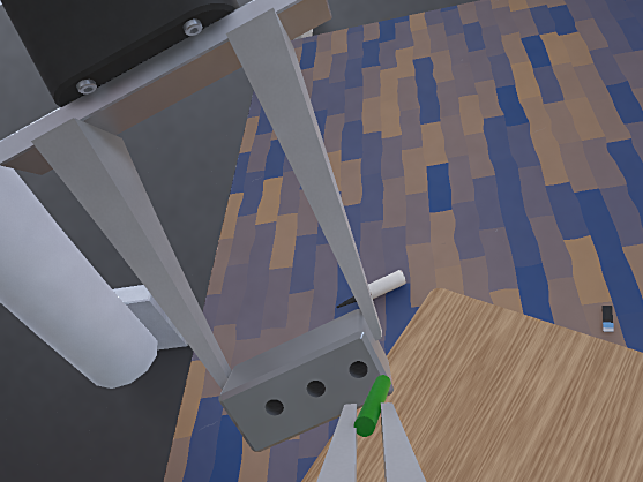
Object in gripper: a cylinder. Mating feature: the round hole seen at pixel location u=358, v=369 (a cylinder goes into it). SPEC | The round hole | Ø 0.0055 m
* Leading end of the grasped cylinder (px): [383, 382]
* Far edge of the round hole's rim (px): [359, 378]
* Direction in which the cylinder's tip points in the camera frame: [0.11, -0.21, 0.97]
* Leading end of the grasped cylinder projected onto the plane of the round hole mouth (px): [381, 371]
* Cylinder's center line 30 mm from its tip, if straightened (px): [390, 438]
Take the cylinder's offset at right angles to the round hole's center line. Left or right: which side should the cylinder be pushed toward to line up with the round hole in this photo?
left
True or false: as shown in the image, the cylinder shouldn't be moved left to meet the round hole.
False
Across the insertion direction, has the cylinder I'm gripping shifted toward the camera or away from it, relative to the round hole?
It has shifted away from the camera.
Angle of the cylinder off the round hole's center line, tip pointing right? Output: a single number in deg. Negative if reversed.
8.5
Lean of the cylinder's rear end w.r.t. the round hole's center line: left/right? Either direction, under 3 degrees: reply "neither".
Left
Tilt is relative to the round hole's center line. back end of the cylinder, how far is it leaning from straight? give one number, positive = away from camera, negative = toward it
-11.9°
